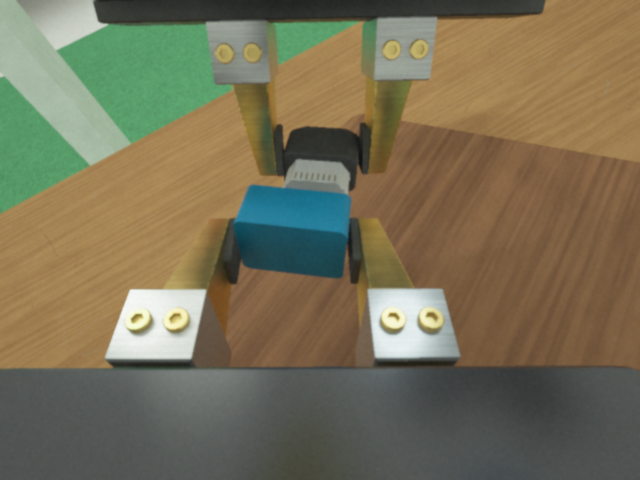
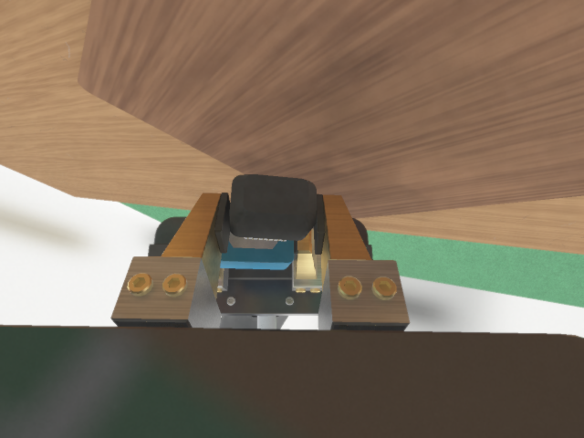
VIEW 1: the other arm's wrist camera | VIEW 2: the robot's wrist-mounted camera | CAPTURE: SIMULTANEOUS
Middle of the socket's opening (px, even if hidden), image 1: (297, 215)
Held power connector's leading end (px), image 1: (314, 193)
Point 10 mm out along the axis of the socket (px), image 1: (302, 195)
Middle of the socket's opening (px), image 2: (253, 234)
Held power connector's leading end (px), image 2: (266, 225)
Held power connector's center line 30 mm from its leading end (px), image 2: (275, 197)
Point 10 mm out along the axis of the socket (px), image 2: (255, 227)
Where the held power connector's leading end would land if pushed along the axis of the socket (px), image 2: (263, 233)
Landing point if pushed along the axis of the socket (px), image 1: (309, 217)
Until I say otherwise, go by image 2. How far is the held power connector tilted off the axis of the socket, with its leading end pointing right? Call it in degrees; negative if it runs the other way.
0
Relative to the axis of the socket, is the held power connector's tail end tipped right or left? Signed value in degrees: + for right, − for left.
0
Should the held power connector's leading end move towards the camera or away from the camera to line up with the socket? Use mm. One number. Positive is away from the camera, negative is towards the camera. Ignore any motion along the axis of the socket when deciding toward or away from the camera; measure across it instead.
-1.3
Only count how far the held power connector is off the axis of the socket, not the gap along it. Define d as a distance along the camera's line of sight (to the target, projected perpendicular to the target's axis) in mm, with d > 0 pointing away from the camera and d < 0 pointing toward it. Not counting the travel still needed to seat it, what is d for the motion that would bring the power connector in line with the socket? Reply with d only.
-1.3
